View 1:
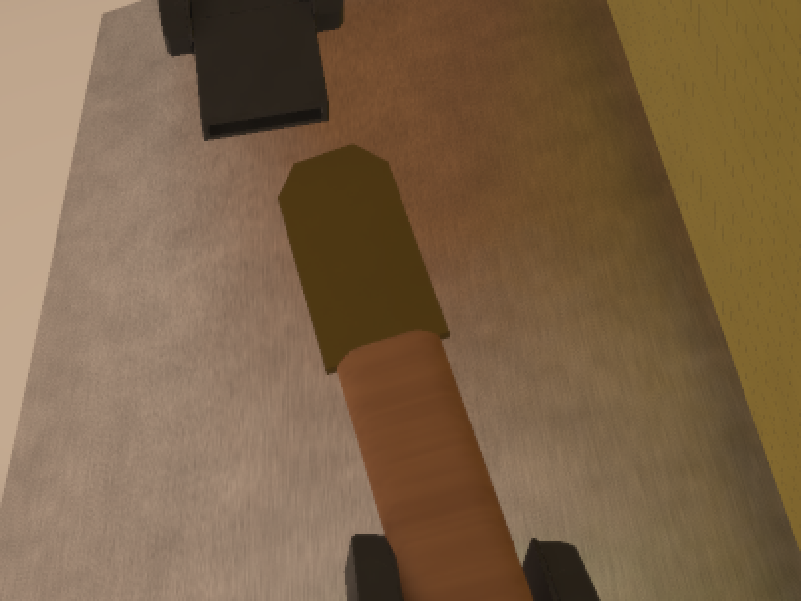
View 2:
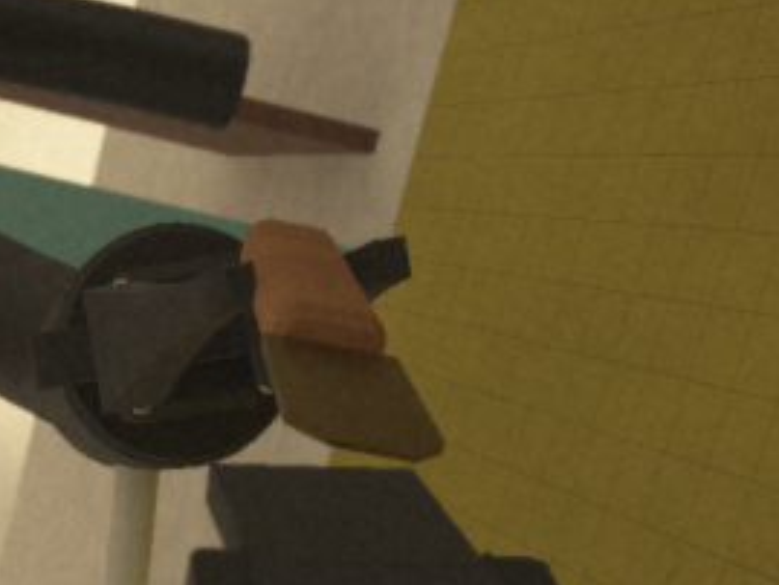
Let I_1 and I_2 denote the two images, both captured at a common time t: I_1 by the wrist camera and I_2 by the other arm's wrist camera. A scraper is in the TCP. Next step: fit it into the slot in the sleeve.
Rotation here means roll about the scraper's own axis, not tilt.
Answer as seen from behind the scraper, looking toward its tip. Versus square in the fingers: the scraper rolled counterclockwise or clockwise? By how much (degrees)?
counterclockwise, 19°
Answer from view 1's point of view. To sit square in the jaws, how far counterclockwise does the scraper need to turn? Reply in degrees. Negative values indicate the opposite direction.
-19
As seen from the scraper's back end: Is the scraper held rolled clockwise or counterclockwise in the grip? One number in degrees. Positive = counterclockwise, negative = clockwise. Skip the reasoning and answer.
19
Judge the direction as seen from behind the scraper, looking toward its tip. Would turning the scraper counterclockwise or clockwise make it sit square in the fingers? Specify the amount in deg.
clockwise, 19°
